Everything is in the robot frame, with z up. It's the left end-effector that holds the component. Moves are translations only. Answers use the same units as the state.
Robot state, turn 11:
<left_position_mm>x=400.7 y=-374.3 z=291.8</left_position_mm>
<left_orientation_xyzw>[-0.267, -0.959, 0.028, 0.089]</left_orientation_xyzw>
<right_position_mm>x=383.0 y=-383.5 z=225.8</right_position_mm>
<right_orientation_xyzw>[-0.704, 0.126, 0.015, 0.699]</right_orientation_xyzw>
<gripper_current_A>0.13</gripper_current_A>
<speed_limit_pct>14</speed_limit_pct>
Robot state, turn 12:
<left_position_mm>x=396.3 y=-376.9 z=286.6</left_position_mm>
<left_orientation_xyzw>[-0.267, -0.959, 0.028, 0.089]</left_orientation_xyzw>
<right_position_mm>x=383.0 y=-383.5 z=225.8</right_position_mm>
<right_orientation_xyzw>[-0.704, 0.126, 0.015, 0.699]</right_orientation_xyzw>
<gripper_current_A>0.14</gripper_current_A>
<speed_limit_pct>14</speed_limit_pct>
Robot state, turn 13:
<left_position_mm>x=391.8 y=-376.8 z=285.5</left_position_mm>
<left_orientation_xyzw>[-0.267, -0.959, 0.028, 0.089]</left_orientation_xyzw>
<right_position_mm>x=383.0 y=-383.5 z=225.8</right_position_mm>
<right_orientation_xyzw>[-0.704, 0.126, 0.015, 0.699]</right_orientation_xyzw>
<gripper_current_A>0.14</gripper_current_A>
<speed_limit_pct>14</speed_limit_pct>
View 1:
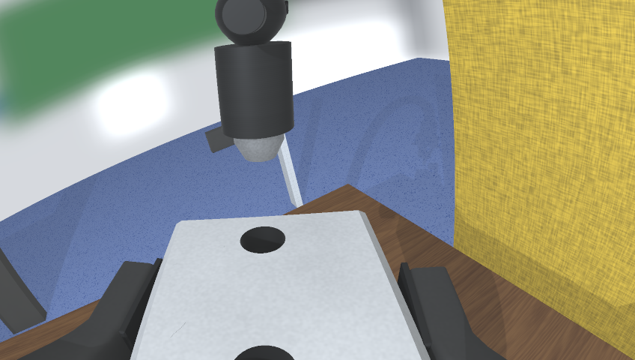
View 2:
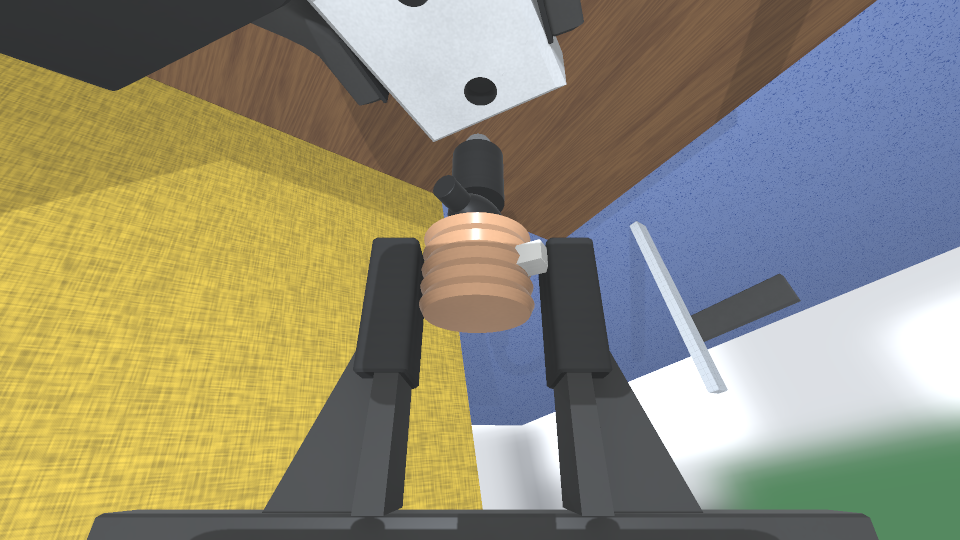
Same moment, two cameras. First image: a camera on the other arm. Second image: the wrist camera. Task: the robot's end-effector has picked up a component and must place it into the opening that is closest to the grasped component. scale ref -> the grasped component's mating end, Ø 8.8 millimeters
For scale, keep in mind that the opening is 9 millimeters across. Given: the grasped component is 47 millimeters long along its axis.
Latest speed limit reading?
14%
